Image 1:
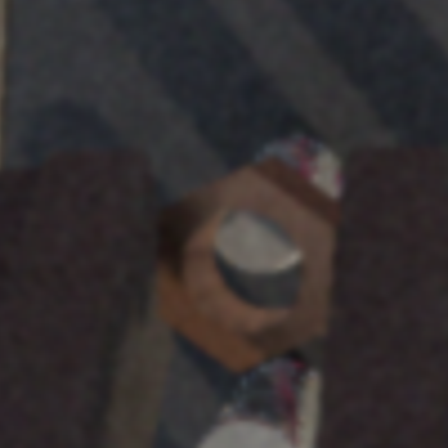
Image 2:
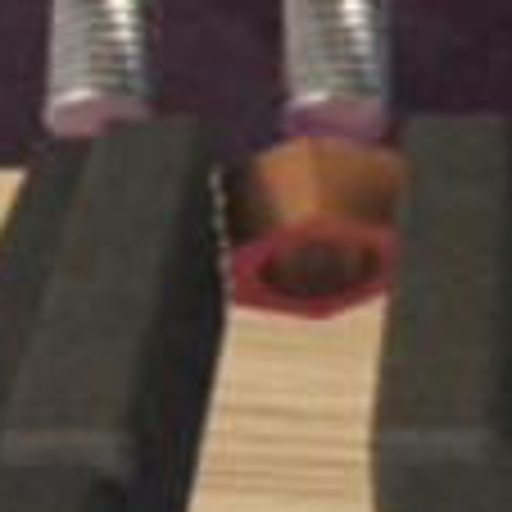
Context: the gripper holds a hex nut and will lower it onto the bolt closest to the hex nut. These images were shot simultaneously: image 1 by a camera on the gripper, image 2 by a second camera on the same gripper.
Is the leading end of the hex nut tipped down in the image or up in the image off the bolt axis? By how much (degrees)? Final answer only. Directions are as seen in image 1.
up, 0.4 degrees

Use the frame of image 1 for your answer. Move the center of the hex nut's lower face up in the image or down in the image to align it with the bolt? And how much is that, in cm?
up, 0.09 cm

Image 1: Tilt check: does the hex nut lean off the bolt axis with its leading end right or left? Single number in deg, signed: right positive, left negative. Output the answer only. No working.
7.6

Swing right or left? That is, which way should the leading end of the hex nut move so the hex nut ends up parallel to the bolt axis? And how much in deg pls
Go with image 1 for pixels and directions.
left, 7.6 degrees
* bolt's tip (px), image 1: [260, 222]
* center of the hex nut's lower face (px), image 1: [270, 252]
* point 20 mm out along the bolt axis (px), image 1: [194, 293]
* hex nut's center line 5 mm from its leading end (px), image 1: [243, 270]
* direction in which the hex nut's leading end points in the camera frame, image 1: [0.17, -0.14, 0.97]
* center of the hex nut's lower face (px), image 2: [309, 187]
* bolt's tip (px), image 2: [335, 123]
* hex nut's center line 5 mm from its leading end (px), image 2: [319, 268]
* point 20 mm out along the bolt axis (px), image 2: [330, 460]
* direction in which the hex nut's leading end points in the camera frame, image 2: [-0.18, -0.82, 0.54]
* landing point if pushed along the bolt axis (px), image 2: [310, 116]
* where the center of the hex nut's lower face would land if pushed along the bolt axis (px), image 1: [282, 238]
